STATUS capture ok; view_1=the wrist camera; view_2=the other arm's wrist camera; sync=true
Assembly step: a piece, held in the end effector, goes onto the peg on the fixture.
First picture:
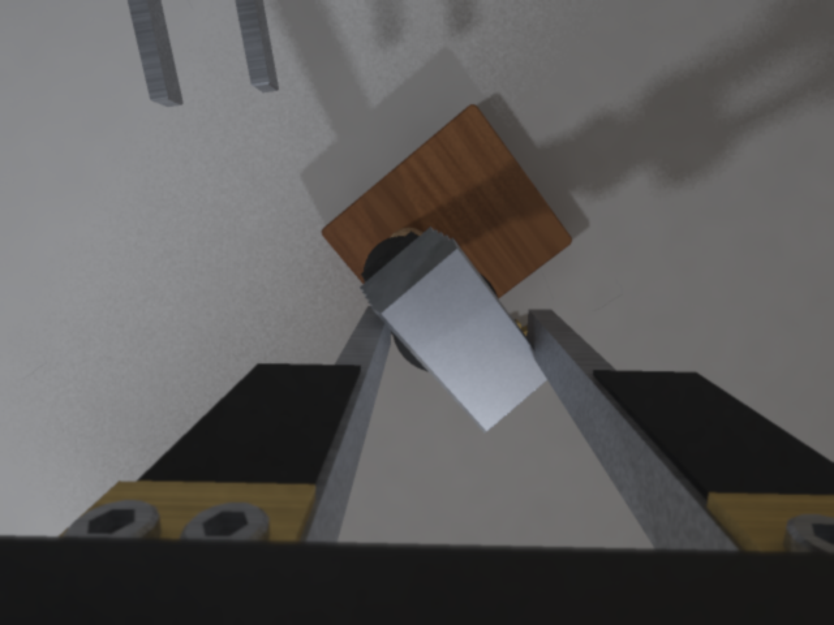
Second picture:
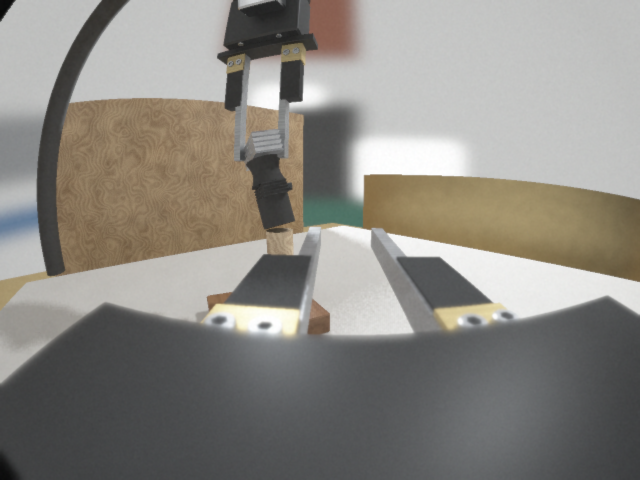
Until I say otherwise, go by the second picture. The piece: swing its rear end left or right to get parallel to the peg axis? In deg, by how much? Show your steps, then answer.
Leading end at (279, 225)
50 mm back along its center line: (264, 164)
If it were straight, that would be at (278, 160)
The difference has a component of 15.0 px left
At about 1.29 px/mm, that's 15.0 / 1.29 = 11.6 mm
Its rear end leans asin(11.6 / 50) = 13° that way, so its leading end points right
Answer: right, 13°
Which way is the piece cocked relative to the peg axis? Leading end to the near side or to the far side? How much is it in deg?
near side, 10°
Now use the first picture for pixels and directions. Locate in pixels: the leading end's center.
(400, 272)
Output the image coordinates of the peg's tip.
(401, 269)
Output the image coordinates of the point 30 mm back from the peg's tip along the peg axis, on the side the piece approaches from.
(395, 285)
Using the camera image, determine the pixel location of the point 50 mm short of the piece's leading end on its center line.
(444, 317)
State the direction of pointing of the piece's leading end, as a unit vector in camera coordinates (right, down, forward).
[-0.27, -0.32, 0.91]
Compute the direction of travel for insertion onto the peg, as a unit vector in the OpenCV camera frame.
[0.01, -0.25, 0.97]
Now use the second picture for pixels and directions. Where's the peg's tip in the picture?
(279, 230)
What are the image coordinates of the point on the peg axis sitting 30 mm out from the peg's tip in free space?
(278, 191)
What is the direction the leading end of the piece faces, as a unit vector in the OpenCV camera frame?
[0.26, 0.96, 0.08]
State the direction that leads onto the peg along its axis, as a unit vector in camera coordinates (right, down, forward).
[0.00, 0.98, 0.20]
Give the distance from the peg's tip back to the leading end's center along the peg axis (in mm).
3.7 mm
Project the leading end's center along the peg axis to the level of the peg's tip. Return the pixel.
(279, 230)
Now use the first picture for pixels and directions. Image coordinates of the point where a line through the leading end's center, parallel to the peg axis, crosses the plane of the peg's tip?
(400, 271)
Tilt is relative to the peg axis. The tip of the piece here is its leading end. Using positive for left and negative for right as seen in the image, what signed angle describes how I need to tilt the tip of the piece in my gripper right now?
-16°
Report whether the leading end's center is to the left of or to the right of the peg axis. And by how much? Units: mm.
left, 0.2 mm
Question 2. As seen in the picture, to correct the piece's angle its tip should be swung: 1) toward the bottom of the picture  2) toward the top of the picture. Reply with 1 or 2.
1
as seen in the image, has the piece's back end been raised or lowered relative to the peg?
it's been lowered.
